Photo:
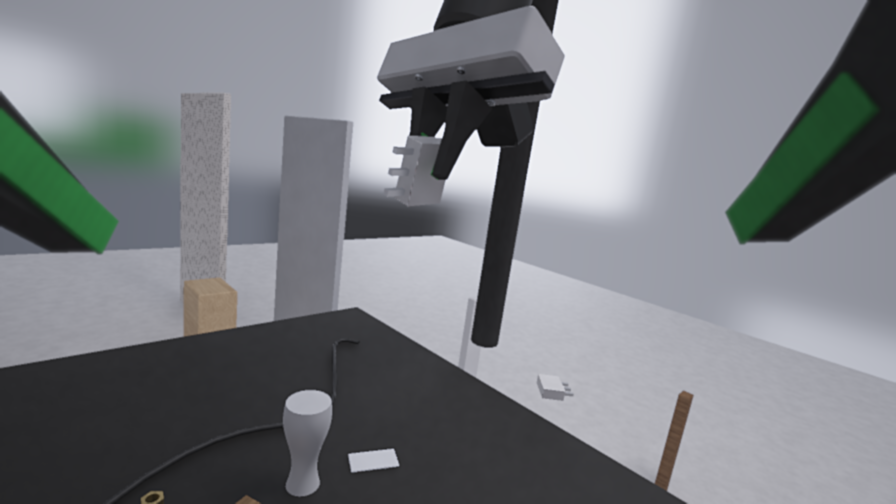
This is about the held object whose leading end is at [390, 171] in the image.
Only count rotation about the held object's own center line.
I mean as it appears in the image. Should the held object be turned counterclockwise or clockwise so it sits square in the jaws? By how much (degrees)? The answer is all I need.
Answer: counterclockwise, 19 degrees
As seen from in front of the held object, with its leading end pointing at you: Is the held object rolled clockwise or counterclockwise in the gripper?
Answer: clockwise
